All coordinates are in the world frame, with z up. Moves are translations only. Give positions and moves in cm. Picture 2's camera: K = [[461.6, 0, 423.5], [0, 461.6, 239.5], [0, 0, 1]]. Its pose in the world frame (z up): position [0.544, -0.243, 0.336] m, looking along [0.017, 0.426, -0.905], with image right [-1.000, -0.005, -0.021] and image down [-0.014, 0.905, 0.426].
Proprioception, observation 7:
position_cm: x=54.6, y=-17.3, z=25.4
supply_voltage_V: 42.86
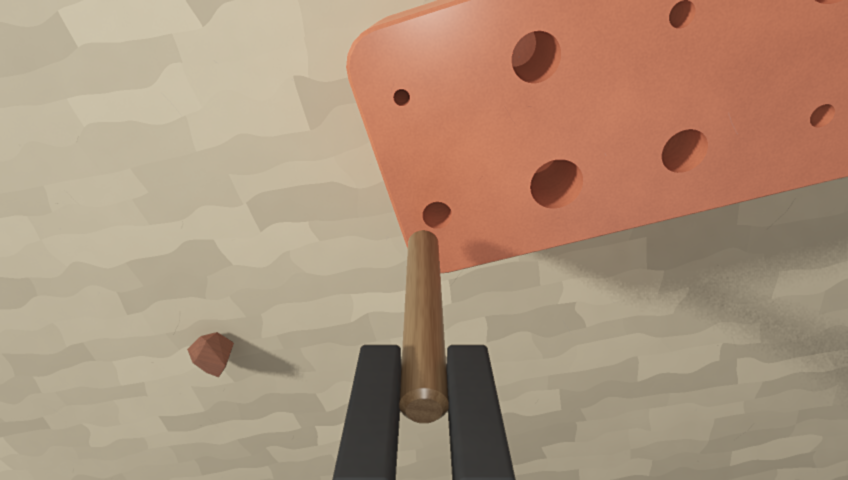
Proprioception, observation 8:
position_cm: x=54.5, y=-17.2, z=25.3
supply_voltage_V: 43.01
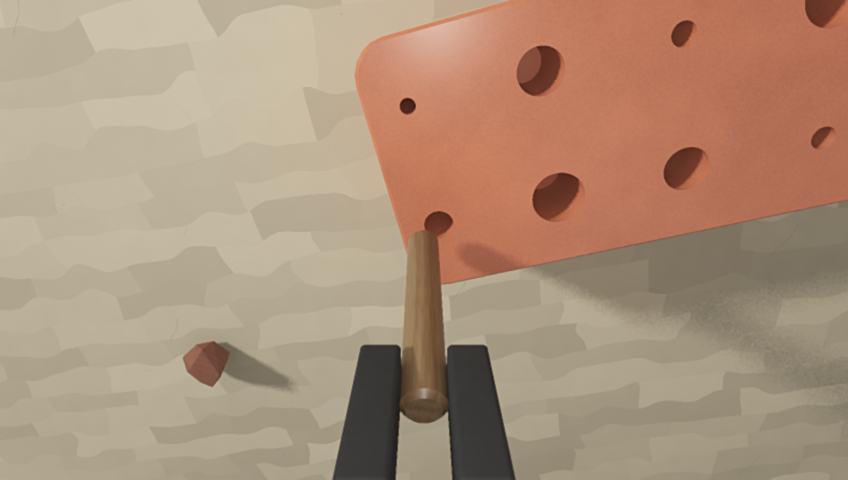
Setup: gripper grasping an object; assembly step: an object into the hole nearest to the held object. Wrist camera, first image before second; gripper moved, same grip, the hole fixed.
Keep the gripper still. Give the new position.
x=54.5, y=-17.2, z=25.3
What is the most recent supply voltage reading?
43.01 V
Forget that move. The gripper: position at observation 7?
x=54.6, y=-17.3, z=25.4
